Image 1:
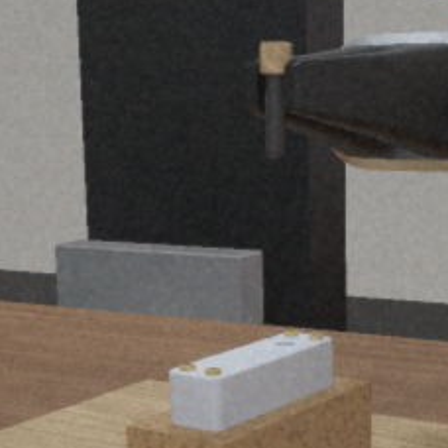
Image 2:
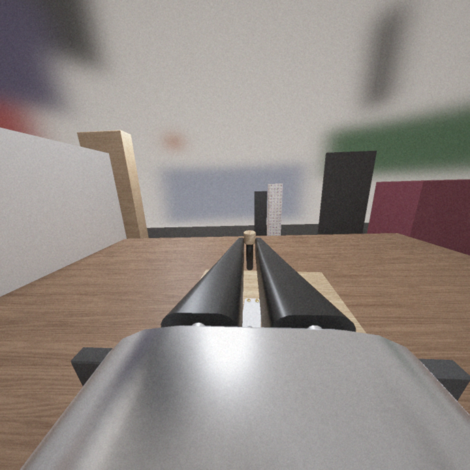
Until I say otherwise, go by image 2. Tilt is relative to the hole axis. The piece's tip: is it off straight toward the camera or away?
Away, by 4°.
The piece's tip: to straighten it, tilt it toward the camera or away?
Toward, by 4°.
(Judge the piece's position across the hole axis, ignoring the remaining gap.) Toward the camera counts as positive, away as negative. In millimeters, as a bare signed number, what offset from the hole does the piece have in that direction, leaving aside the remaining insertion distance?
-4
